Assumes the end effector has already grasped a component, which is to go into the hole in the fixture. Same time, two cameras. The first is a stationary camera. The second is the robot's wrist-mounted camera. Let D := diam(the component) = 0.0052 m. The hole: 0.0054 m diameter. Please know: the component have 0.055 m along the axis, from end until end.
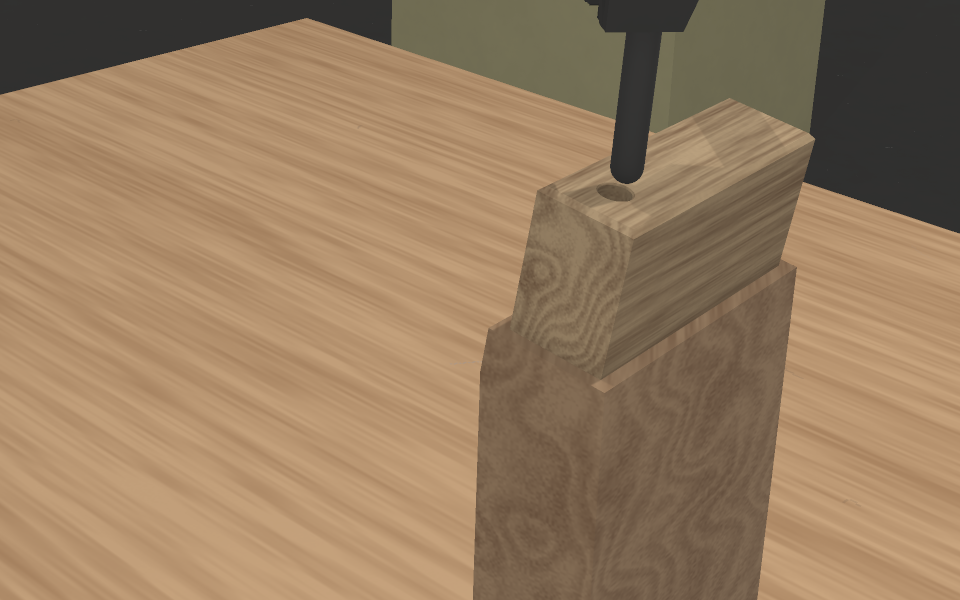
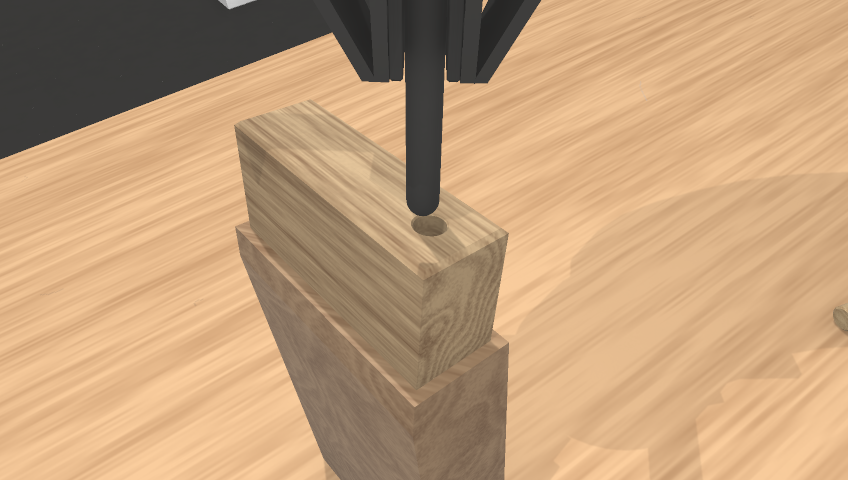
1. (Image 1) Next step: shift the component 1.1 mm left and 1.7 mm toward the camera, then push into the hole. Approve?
Not yet. Tilt the component's rear end 5° right, pivoting on its leading end. Then make that move, and slide it straight in.
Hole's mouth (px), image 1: [615, 191]
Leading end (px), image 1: [625, 181]
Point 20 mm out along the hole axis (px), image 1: [642, 71]
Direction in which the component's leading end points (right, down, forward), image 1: [-0.07, 0.86, 0.51]
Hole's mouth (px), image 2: [430, 224]
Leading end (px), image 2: [422, 211]
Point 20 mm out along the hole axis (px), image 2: [438, 108]
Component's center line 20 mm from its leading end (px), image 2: [424, 100]
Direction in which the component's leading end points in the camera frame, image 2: [-0.01, 0.72, 0.69]
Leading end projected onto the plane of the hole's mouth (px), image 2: [422, 217]
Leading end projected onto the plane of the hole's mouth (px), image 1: [623, 188]
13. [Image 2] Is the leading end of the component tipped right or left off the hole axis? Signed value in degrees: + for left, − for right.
-2
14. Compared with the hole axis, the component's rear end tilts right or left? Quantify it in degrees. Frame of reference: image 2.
2° left
